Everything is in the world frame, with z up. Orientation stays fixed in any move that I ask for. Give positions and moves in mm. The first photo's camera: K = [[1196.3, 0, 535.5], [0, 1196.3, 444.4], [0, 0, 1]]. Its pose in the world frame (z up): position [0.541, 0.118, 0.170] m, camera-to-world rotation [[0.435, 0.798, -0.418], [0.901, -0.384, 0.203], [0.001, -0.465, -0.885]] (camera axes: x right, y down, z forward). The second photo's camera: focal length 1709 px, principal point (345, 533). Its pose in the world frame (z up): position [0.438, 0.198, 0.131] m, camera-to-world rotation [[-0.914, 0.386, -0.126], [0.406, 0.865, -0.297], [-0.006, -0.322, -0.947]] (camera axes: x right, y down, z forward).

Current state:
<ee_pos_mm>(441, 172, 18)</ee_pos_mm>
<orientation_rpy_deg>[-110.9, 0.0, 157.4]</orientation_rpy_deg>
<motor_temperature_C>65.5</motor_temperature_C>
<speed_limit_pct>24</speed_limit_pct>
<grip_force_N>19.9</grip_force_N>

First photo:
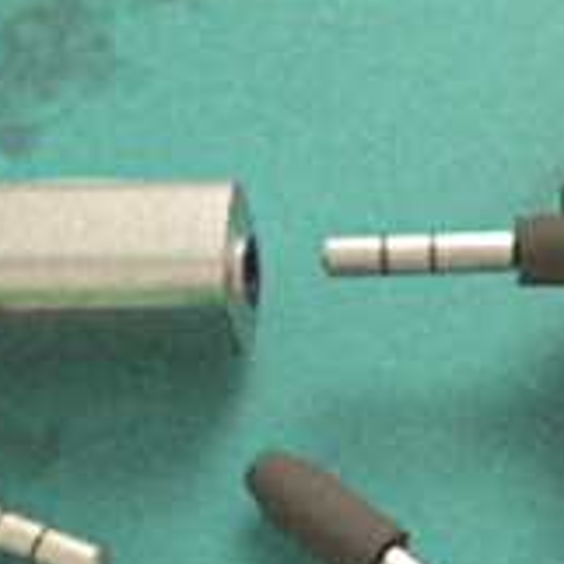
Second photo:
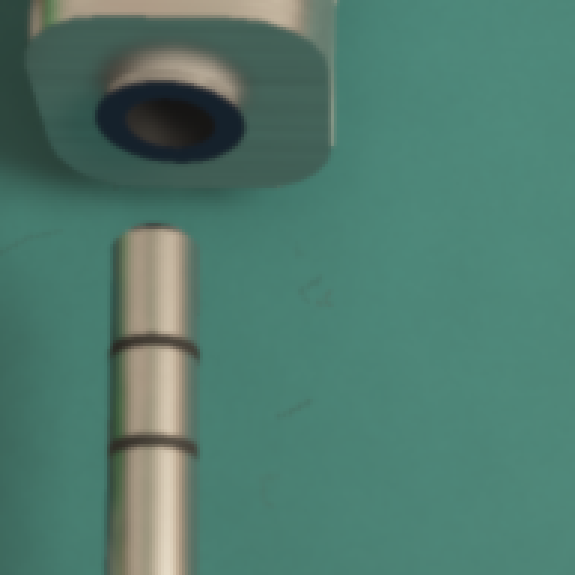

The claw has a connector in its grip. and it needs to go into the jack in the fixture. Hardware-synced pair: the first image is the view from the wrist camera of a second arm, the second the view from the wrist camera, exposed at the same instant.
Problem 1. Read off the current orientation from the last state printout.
[-110.9, 0.0, 157.4]
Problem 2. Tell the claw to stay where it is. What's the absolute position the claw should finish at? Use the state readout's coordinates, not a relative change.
(441, 172, 18)
